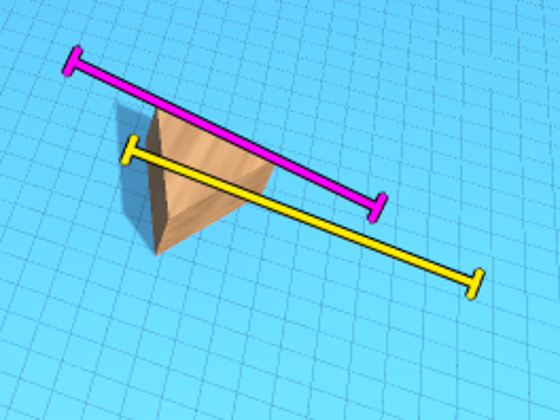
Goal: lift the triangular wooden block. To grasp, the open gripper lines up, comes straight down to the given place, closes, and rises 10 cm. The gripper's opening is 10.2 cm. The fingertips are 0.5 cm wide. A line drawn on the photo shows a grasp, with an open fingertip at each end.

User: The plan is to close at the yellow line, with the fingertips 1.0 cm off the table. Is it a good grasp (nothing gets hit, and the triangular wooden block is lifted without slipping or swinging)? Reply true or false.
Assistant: true
